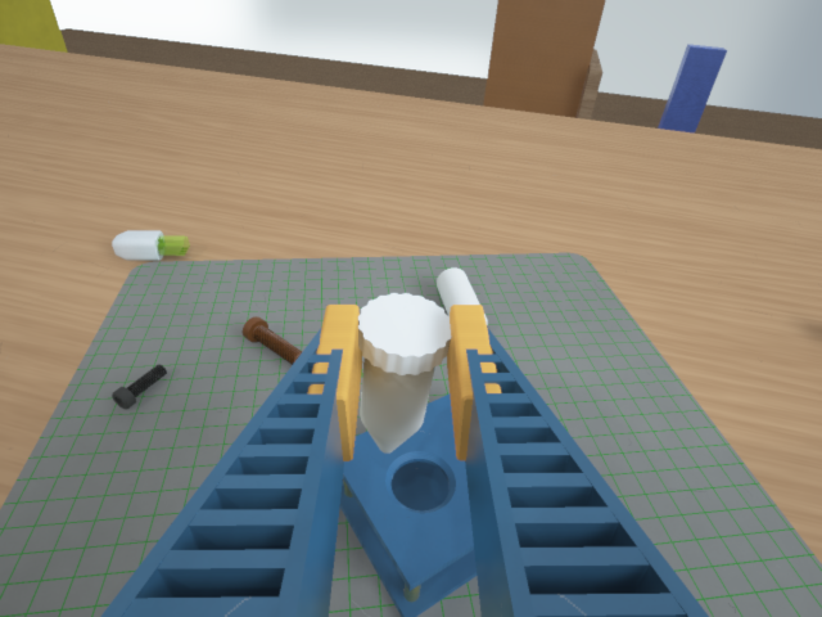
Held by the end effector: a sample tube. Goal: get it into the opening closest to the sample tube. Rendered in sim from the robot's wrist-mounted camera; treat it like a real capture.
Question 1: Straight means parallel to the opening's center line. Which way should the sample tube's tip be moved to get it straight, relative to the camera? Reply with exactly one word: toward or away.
toward

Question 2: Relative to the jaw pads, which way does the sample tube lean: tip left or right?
Left

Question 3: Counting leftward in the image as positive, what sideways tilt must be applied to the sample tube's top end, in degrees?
4°

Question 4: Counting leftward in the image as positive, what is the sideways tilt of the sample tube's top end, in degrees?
-4°

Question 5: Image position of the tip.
x=386, y=446

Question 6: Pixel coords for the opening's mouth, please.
x=420, y=480

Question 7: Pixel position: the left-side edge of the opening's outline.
x=391, y=478

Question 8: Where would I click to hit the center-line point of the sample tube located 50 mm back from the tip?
x=405, y=327

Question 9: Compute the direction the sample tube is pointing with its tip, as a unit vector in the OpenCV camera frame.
[-0.12, 0.76, 0.63]

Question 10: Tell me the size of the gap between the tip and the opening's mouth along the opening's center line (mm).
17.2 mm

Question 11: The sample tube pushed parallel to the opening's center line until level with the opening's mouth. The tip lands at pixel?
x=385, y=479
